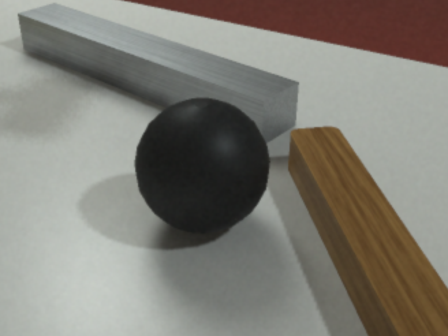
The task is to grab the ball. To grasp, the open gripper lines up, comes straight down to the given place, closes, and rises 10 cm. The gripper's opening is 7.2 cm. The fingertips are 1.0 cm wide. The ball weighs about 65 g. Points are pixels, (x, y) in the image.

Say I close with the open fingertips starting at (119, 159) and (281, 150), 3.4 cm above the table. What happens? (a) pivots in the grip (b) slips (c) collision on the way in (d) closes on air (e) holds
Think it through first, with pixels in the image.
Way in: clear.
The fingers overlap it by 2.6 cm from their tips.
Width at the pads: 5.8 cm
Once gripped, the pads press on it about 10° from head-on.
Weight: about 65 g
Center of mass: (202, 165), 0.2 cm horizontally from the middle of where it's gripped
The pads can hold that.
Answer: e
